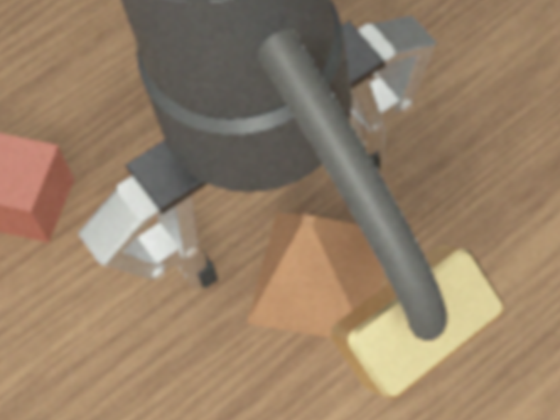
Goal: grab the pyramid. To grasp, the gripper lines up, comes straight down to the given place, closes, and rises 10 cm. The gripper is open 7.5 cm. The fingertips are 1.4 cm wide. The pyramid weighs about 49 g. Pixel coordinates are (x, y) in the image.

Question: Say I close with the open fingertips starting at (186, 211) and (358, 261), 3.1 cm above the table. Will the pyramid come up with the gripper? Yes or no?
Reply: Yes
